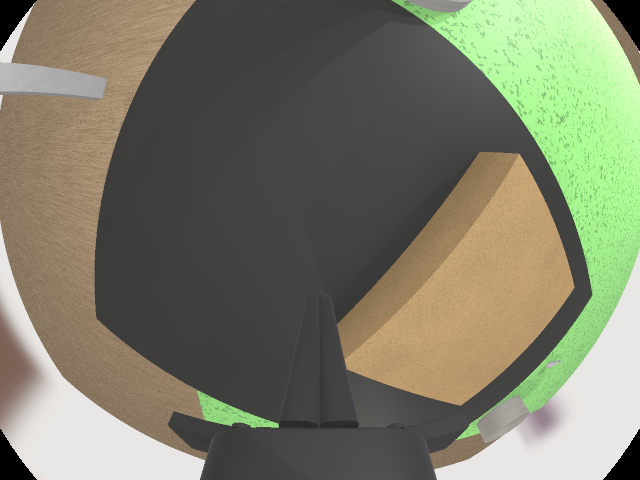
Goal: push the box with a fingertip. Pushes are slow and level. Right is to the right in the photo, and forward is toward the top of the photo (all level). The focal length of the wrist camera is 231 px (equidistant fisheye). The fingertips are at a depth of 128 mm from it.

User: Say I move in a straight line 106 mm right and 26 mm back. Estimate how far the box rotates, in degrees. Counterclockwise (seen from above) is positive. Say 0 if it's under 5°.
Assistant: 0

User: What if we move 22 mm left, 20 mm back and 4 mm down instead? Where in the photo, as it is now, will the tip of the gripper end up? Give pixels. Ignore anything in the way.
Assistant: [283, 319]

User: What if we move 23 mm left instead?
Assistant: [278, 296]
